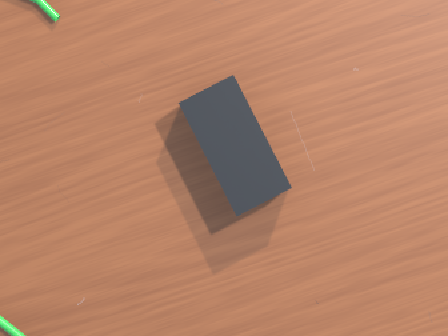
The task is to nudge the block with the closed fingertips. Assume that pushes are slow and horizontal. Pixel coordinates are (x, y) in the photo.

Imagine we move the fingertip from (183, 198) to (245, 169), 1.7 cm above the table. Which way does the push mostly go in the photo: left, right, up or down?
right

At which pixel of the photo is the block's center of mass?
(234, 145)

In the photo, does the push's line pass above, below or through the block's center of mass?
Below it

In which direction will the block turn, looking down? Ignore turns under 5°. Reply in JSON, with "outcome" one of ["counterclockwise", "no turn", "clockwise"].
{"outcome": "counterclockwise"}
